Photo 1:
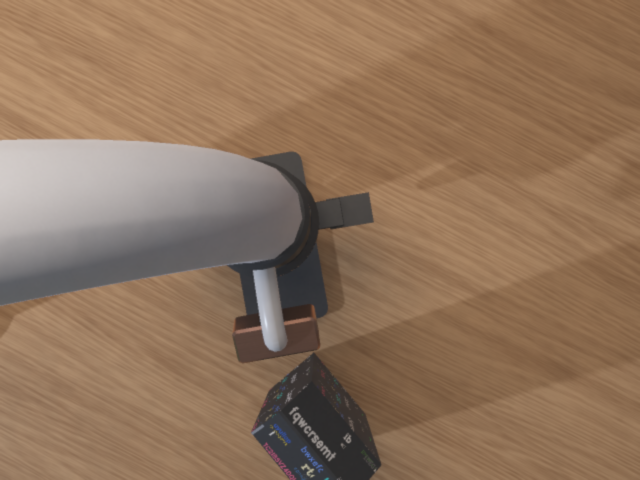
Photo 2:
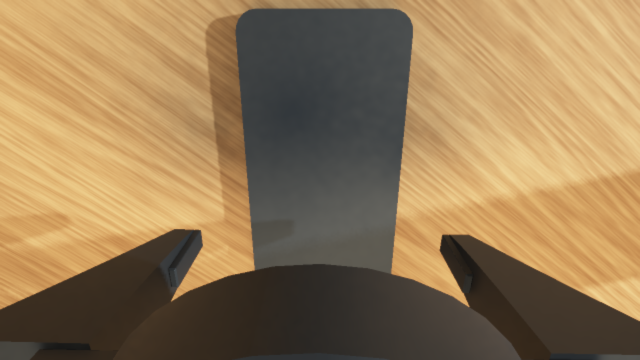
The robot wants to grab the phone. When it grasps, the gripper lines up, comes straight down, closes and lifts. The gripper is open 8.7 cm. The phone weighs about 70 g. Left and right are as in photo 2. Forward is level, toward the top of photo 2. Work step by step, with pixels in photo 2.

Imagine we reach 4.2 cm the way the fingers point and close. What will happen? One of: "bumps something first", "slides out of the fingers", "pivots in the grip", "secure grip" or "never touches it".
Open fingertips: (230, 191) and (413, 195)
Their height above the table: 0.5 cm
Way in: clear.
The fingers overlap it by 0.4 cm from their tips.
Width at the pads: 6.9 cm
Once gripped, the pads press on it head-on.
Weight: about 70 g
Center of mass: (323, 180), 0.7 cm horizontally from the middle of where it's gripped
The pads can hold that.
Answer: secure grip
